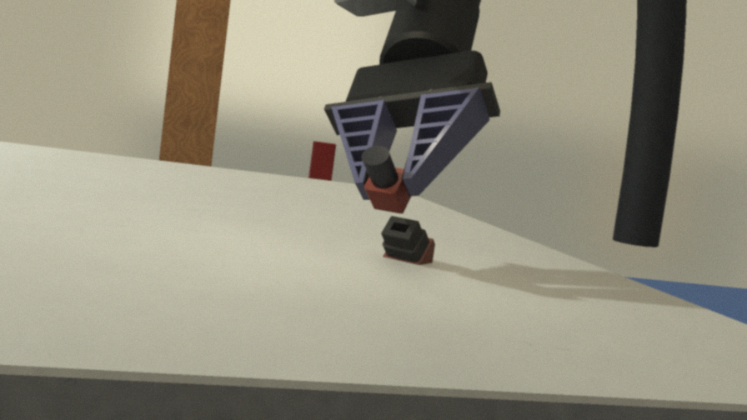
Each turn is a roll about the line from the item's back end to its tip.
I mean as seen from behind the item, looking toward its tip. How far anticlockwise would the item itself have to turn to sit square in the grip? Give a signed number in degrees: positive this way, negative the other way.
+12.7
